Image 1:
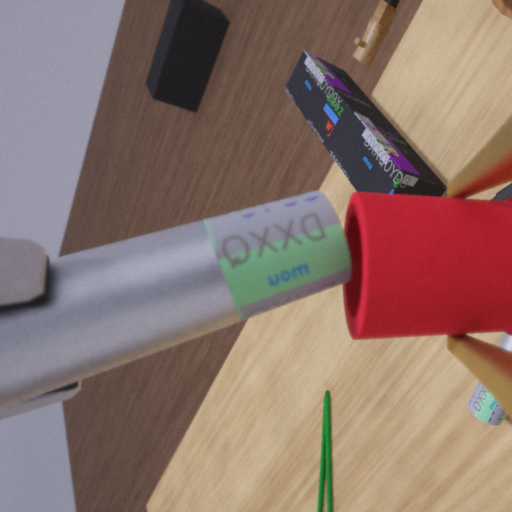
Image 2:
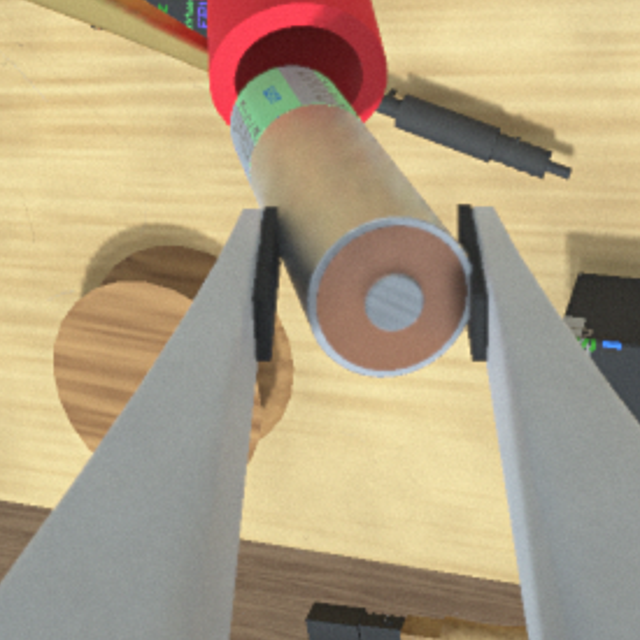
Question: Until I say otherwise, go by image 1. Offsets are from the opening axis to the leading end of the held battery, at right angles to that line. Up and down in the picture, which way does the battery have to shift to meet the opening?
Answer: Down

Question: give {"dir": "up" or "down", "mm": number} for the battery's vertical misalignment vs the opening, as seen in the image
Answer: {"dir": "up", "mm": 6.3}

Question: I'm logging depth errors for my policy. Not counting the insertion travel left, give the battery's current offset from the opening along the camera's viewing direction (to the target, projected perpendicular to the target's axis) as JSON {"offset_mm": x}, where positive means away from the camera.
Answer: {"offset_mm": 2.5}

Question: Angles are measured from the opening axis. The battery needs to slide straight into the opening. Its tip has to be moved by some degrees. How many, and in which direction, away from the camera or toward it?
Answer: 7.8 degrees, toward the camera.

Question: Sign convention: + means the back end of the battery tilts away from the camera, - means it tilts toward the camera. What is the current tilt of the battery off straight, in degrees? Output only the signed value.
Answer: -7.8

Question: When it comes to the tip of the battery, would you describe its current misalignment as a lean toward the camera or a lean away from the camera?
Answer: Away

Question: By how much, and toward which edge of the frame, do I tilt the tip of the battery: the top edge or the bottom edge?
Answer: 18.8° toward the bottom edge
